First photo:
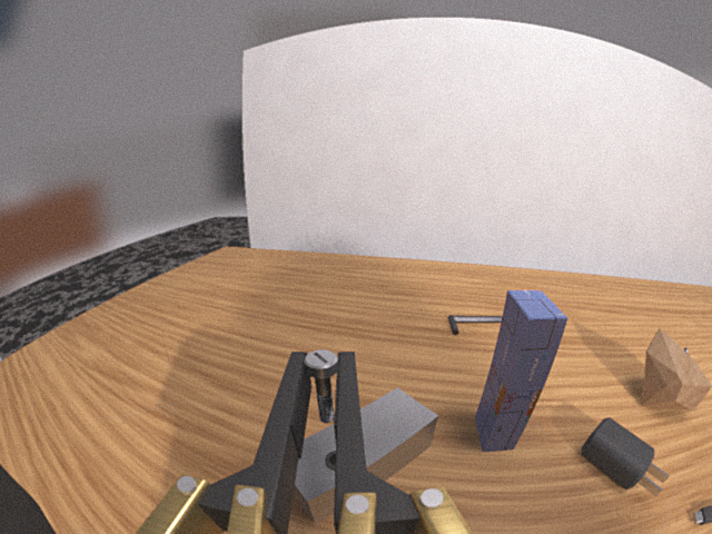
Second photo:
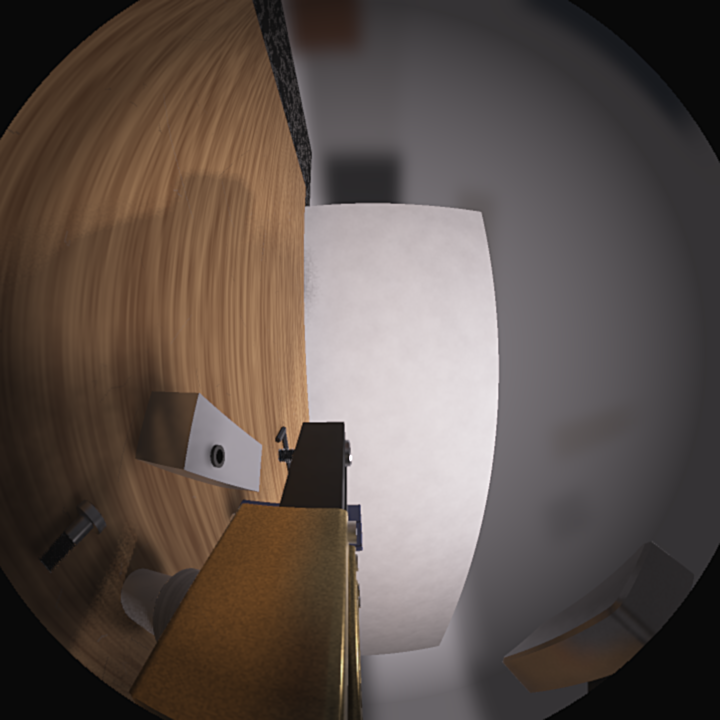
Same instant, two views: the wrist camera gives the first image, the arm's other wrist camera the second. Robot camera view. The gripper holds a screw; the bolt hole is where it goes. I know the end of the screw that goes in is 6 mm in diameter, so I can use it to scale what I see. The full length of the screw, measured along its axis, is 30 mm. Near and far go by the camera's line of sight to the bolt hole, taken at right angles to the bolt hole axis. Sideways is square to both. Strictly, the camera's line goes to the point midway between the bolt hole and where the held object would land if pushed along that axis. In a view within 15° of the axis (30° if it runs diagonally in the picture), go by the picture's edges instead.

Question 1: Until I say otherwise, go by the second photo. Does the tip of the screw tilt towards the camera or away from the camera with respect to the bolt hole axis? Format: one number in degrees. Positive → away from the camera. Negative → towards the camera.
-2
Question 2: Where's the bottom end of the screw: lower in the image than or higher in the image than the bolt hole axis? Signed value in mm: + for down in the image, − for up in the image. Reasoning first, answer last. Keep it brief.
Tip at [279, 455], bolt hole at [219, 456]
Gap along the axis ≈ 28.7 mm
Pushed straight in, it lands at [219, 451]
Its miss has a component of 5.1 px up in the image
Scale that way ≈ 2.2 px/mm
Offset = 5.1 / 2.2 = 2.3 mm
=> -2.3
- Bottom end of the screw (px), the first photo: [327, 418]
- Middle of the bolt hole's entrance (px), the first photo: [336, 459]
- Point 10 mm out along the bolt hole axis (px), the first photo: [335, 447]
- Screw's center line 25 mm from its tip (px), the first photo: [321, 368]
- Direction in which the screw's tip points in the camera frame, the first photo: [0.02, 0.96, 0.27]
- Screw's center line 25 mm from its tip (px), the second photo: [339, 453]
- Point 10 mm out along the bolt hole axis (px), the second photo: [239, 458]
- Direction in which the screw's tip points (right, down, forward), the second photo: [-1.00, 0.06, -0.06]
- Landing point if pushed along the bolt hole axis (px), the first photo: [332, 457]
